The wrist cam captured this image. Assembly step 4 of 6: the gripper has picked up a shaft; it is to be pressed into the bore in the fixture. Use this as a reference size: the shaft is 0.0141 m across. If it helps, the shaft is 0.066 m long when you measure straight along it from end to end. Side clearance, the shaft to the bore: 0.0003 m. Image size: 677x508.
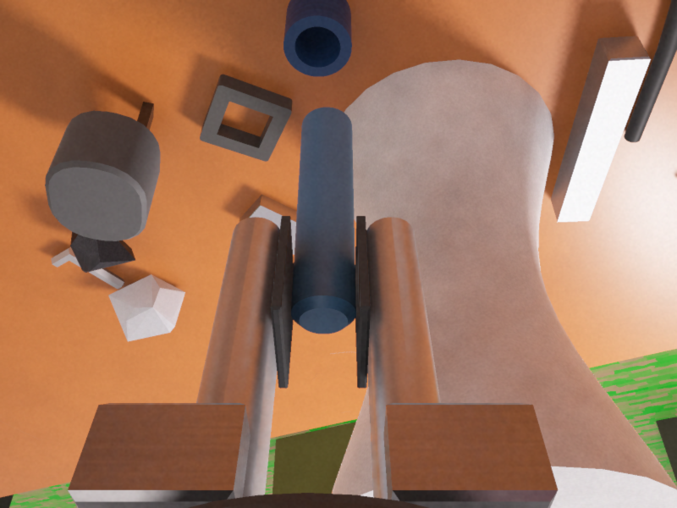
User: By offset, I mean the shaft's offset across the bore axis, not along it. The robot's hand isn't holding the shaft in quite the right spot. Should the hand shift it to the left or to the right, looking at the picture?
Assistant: It should shift it to the left.

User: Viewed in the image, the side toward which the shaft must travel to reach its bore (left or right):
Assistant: Left
